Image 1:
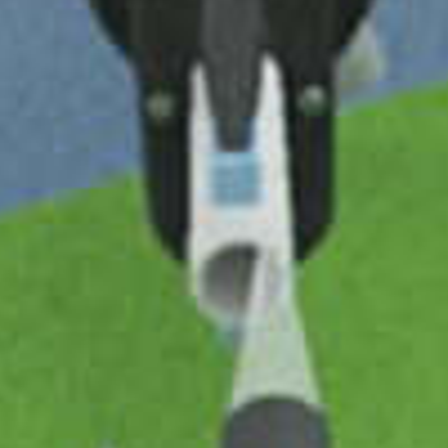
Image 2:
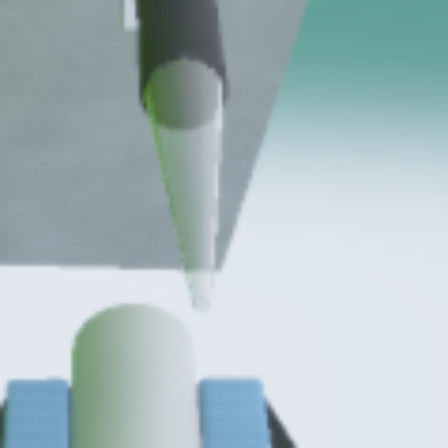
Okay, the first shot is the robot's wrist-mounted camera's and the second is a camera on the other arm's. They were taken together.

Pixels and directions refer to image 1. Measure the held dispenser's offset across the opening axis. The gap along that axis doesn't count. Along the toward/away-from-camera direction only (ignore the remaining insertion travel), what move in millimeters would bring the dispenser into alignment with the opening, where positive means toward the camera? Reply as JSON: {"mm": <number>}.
{"mm": -9}
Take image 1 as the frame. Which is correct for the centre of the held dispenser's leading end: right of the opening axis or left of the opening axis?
Right
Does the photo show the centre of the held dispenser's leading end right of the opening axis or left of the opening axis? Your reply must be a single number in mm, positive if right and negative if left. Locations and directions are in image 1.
5
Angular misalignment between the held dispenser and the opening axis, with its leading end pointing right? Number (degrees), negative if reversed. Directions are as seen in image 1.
1
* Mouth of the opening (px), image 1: (241, 282)
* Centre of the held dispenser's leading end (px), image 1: (271, 237)
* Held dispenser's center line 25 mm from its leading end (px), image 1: (272, 322)
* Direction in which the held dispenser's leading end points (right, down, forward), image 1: [-0.01, -0.65, 0.76]
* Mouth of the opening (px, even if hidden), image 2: (133, 349)
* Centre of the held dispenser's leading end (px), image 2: (202, 305)
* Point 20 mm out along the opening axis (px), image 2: (130, 255)
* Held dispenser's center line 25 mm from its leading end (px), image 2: (192, 196)
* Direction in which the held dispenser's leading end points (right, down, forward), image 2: [-0.01, 0.65, -0.76]
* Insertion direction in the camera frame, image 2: [-0.01, 0.67, -0.74]
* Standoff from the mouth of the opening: 3 mm
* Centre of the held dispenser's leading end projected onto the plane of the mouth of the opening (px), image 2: (203, 320)
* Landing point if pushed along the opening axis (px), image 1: (270, 227)
